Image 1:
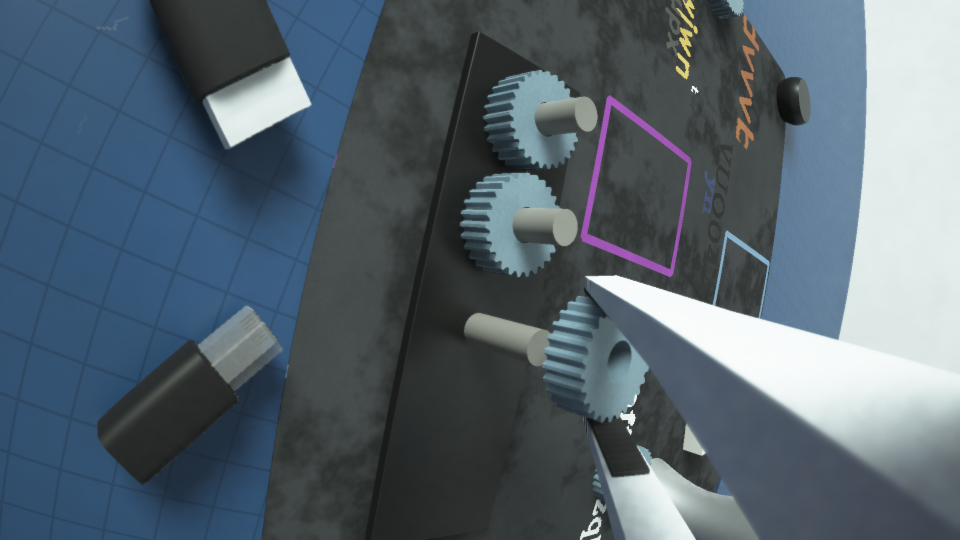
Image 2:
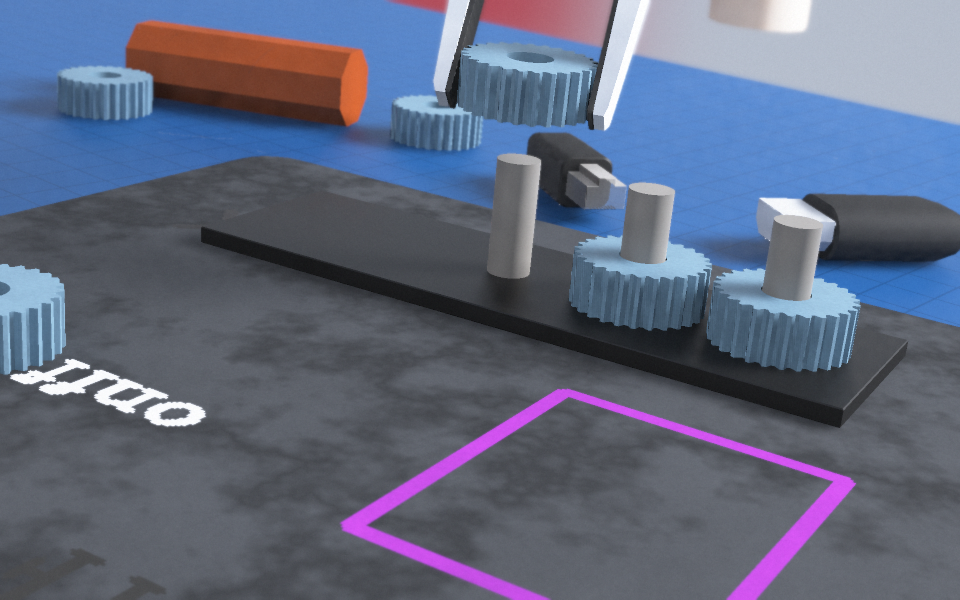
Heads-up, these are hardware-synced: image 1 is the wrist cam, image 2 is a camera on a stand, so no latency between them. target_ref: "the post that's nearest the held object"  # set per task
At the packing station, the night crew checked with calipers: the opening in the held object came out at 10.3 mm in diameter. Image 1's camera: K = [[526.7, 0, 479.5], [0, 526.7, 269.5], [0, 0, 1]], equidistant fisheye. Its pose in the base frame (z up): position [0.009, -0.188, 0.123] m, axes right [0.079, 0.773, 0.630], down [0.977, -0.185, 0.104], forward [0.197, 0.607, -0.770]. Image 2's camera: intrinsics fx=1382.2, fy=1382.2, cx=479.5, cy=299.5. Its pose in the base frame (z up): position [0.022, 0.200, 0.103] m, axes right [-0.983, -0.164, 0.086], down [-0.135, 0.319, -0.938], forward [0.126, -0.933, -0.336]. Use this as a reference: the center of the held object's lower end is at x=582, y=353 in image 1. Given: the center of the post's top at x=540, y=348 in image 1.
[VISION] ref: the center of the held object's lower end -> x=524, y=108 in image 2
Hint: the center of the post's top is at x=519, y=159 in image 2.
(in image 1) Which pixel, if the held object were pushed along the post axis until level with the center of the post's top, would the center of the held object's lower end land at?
x=547, y=343
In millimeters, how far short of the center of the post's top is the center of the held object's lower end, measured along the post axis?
12 mm
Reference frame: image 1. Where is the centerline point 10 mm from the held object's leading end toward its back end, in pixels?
x=615, y=360
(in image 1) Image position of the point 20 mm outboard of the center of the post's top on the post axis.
x=600, y=365
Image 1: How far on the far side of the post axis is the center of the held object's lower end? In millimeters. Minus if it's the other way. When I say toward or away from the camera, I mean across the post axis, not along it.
2
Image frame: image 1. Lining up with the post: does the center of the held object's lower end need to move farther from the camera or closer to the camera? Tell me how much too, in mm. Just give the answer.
2 mm closer
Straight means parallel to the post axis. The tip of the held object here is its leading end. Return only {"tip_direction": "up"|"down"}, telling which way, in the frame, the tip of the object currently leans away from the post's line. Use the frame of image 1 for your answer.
{"tip_direction": "down"}
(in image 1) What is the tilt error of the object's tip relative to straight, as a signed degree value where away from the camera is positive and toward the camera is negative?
-2°
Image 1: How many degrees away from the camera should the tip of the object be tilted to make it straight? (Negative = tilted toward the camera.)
2°
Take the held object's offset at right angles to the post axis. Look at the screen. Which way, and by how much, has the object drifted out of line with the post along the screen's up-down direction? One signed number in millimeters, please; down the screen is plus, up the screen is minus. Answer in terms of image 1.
-2 mm
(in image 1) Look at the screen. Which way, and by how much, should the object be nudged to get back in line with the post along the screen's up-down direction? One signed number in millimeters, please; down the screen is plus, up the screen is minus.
+2 mm
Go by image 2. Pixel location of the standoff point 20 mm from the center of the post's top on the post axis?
x=528, y=69
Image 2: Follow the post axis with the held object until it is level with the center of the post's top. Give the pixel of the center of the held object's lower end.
x=519, y=162
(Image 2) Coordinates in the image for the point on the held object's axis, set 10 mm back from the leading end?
x=529, y=63
